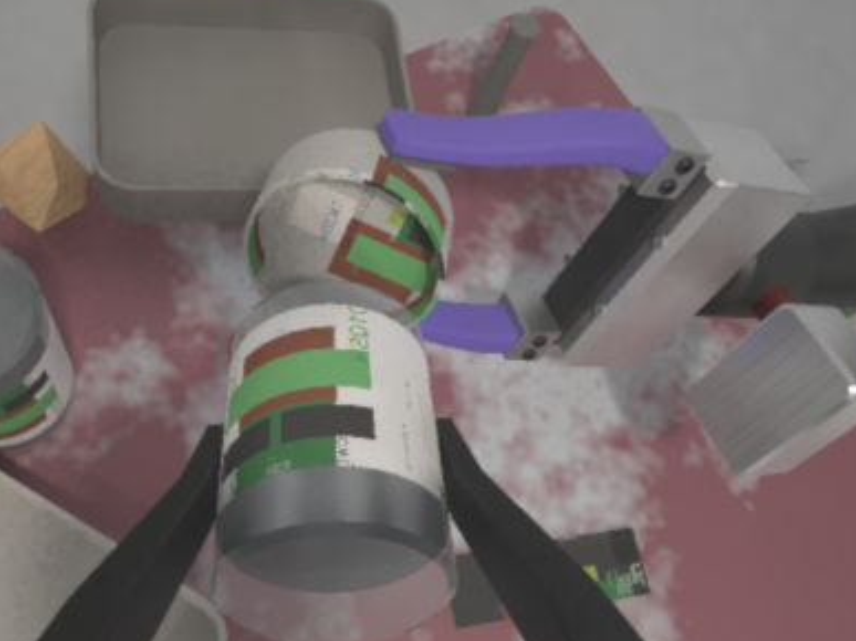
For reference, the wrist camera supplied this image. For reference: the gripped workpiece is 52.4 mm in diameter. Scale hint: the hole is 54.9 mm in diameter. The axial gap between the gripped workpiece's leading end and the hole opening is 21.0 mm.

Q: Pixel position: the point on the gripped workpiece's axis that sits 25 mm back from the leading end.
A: (330, 418)

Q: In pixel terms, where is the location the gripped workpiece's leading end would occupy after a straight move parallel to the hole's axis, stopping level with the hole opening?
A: (343, 301)

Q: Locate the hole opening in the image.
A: (341, 265)

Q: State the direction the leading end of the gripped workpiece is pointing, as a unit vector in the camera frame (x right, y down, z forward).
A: [-0.04, -0.74, 0.67]

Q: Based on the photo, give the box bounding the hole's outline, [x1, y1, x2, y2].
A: [248, 178, 438, 338]

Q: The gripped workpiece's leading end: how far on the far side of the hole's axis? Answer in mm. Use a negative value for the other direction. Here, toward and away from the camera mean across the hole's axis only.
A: 12.6

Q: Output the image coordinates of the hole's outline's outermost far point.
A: (320, 332)

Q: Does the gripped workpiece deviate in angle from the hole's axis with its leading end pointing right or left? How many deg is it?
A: 13 degrees left

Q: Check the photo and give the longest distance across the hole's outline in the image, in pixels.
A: 195

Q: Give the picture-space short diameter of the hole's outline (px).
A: 154

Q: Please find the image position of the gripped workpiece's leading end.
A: (328, 349)

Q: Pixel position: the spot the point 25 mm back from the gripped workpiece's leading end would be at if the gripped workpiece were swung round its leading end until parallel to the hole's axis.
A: (308, 415)

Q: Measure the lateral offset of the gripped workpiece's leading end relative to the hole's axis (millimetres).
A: 13.2
